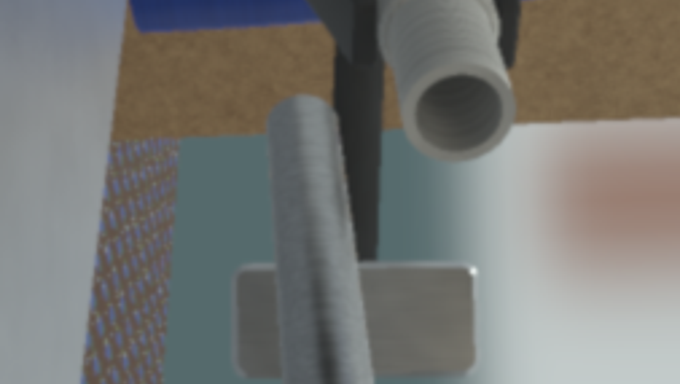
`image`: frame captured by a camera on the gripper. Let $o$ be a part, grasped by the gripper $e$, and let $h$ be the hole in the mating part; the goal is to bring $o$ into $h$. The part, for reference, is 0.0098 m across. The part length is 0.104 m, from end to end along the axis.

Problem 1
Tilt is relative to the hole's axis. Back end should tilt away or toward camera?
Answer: toward
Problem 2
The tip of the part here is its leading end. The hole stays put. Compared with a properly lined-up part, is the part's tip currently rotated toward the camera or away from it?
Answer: The tip is rotated 7.2° toward the camera.
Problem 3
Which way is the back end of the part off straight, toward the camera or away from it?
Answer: Away from the camera, by 7.2°.
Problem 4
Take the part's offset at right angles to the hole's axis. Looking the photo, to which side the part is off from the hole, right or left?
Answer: Left
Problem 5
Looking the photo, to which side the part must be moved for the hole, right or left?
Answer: Right
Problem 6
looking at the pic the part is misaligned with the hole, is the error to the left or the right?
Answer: to the left
